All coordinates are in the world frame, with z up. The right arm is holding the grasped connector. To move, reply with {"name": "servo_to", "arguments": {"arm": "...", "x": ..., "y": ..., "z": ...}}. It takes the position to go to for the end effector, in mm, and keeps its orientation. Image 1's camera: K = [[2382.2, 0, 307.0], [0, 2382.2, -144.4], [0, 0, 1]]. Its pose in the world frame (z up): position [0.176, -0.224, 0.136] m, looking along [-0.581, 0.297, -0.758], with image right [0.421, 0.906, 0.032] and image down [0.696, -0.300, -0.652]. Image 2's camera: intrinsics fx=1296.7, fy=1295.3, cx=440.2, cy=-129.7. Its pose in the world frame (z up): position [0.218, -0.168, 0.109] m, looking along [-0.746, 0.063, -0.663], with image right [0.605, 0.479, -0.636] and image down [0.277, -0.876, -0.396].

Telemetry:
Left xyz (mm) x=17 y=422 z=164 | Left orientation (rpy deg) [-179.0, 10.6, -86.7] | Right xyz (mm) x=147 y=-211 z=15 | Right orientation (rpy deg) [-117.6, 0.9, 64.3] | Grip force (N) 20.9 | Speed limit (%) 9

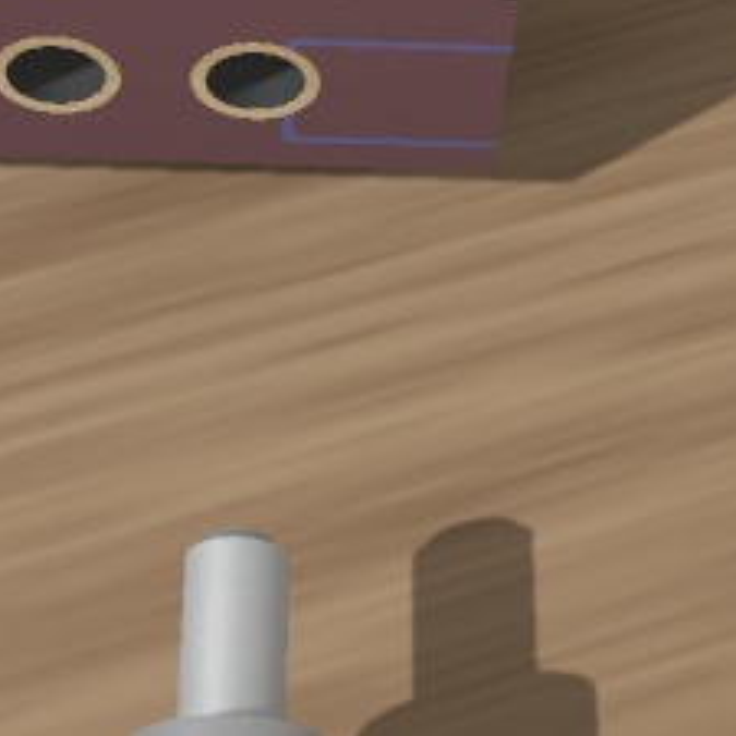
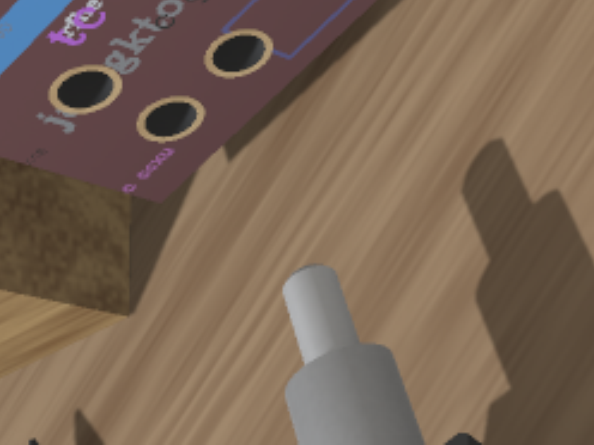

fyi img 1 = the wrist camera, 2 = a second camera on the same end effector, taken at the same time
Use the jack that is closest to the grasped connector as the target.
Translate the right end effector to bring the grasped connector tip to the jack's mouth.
{"name": "servo_to", "arguments": {"arm": "right", "x": 120, "y": -198, "z": 15}}
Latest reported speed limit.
9%
